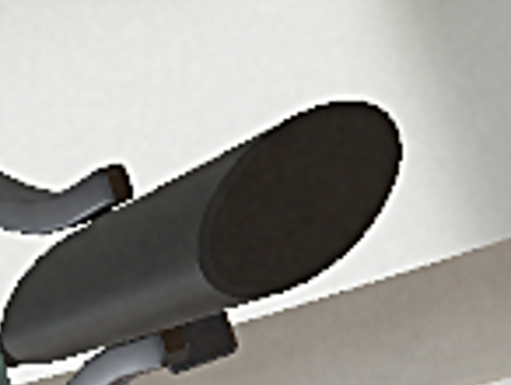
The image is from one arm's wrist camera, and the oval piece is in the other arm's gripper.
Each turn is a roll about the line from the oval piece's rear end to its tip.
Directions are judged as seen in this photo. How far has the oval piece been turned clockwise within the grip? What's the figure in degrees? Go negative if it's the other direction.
-18
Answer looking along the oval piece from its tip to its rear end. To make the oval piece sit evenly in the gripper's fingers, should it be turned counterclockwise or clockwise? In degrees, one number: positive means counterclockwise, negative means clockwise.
-18
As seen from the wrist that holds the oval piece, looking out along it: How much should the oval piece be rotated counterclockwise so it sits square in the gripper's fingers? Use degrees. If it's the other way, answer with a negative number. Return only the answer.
18
